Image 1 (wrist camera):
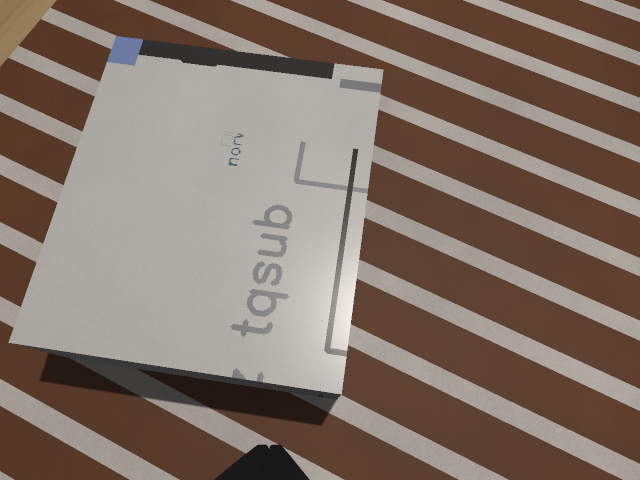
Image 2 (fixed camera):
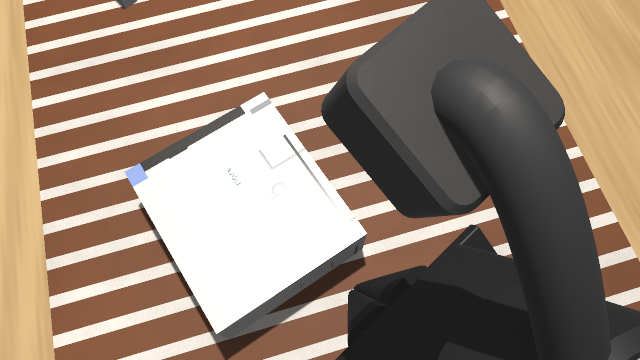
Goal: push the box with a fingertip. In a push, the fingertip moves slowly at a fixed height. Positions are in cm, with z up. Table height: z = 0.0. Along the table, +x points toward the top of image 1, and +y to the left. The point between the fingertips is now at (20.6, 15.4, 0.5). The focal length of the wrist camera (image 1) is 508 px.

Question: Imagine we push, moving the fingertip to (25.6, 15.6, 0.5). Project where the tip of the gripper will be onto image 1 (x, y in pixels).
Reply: (270, 278)

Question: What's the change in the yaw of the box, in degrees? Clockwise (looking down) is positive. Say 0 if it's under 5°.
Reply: -11

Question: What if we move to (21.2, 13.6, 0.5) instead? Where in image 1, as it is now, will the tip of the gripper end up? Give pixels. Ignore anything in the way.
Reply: (337, 432)
